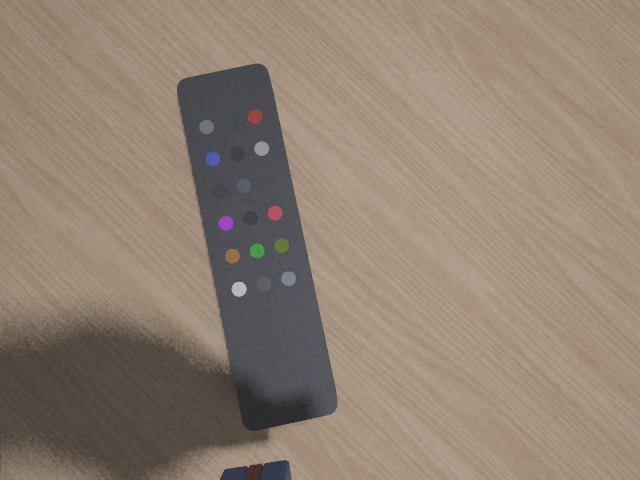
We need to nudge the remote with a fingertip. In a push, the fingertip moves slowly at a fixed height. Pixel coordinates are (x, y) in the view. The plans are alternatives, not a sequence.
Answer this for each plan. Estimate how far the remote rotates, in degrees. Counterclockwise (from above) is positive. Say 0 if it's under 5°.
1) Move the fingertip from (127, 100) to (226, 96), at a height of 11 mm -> -17
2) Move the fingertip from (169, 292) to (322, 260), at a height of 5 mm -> 37
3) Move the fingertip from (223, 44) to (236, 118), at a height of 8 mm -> 0
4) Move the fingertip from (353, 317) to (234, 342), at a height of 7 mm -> -33
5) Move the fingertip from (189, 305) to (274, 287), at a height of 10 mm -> 23
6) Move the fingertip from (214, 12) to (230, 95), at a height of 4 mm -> 0
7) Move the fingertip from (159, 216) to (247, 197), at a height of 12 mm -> -21
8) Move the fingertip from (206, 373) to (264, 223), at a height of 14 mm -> 13
